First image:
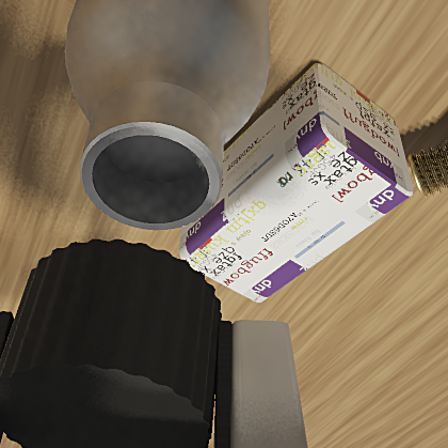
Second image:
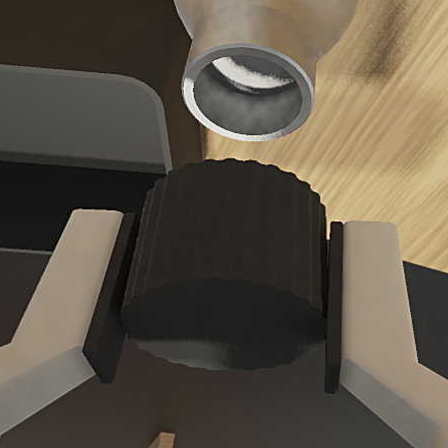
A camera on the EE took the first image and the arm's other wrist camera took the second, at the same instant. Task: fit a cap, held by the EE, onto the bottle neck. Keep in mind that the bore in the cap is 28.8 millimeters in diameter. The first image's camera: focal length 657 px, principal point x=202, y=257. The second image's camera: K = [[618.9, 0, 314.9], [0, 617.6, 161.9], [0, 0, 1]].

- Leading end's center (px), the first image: x=124, y=306
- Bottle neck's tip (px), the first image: x=150, y=182
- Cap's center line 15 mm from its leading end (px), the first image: x=108, y=385
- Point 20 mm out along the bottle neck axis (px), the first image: x=139, y=258
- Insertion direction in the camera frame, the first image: [0.04, -0.75, 0.66]
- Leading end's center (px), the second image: x=236, y=217
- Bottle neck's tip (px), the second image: x=247, y=98
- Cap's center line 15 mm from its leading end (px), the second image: x=229, y=291
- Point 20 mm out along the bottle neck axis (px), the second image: x=236, y=169
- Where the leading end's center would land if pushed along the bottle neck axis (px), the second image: x=254, y=99
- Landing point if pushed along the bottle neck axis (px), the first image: x=143, y=181
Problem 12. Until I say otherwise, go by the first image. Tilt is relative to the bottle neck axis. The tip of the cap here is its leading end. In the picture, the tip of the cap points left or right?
right
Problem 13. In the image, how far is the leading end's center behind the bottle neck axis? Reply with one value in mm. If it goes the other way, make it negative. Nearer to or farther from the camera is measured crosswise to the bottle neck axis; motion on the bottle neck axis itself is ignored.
0
